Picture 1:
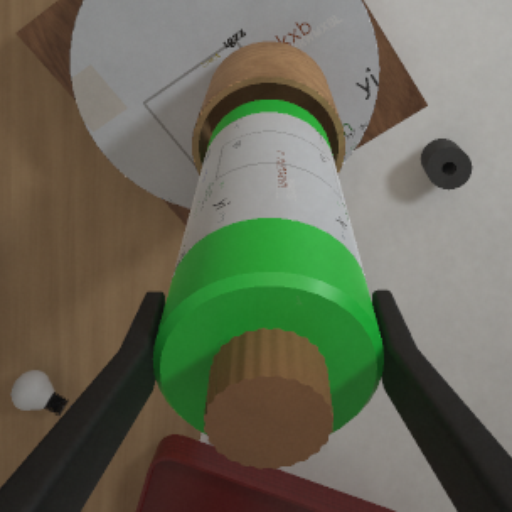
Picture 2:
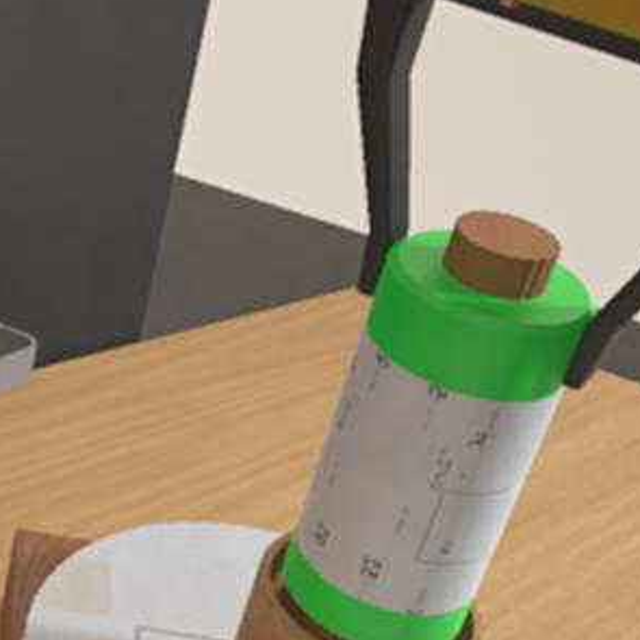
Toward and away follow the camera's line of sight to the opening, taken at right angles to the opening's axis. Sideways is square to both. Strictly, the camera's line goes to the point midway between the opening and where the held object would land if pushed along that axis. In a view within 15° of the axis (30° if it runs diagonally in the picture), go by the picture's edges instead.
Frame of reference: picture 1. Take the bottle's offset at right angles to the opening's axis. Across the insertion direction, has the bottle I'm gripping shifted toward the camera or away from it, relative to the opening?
It has shifted away from the camera.
